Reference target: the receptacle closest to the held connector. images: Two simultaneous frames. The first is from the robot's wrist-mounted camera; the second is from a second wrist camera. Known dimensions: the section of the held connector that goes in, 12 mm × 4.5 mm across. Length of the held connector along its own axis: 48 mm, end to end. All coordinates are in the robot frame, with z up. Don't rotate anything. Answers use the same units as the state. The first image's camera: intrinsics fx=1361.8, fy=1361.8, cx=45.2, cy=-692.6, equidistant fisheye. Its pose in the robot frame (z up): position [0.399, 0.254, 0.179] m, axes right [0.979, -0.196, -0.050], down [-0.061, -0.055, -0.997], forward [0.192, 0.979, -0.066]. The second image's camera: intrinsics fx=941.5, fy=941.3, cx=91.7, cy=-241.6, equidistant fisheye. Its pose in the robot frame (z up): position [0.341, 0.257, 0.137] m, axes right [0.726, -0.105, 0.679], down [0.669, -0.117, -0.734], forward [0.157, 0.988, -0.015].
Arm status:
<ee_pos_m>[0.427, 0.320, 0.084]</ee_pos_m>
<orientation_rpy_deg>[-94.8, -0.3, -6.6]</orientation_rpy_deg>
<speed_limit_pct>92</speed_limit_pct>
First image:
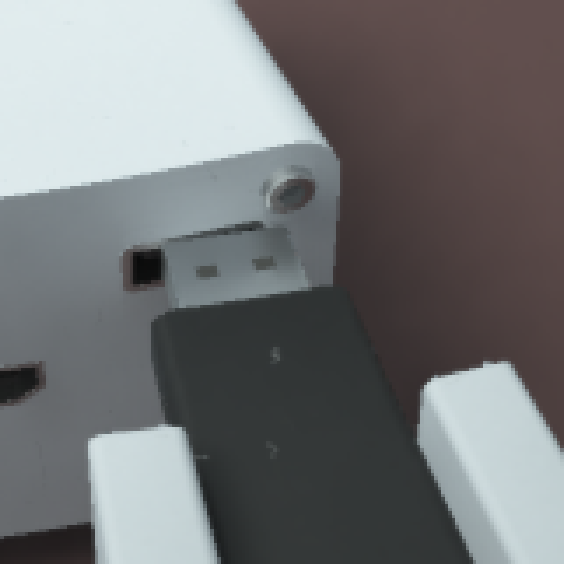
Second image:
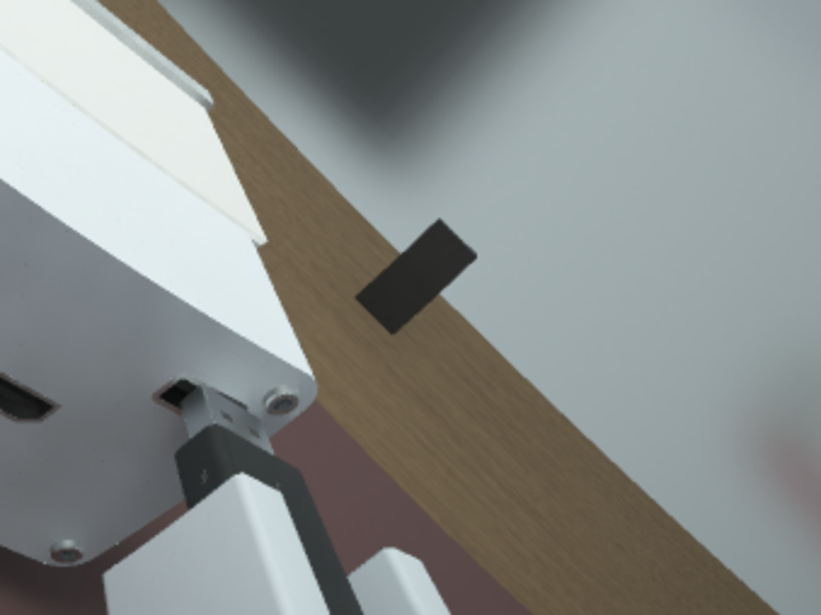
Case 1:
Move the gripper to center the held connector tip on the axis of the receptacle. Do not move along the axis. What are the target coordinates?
[0.424, 0.320, 0.083]
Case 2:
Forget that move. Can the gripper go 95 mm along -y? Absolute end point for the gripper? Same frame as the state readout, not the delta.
[0.427, 0.225, 0.084]
